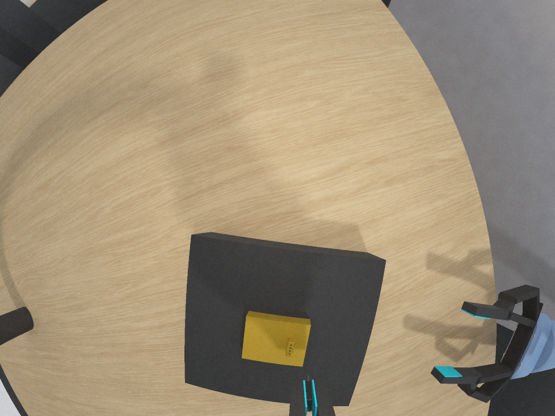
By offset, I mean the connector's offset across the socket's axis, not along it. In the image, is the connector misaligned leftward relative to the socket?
No
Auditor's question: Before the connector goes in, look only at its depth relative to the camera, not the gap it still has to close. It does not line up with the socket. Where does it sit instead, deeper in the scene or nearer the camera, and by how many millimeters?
Deeper in the scene, 14 mm
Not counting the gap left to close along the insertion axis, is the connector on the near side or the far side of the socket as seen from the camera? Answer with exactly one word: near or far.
far
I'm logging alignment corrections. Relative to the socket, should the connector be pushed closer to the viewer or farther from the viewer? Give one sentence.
It should be pushed closer to the viewer.
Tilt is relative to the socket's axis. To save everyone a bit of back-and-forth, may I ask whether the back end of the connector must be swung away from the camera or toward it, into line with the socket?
Toward
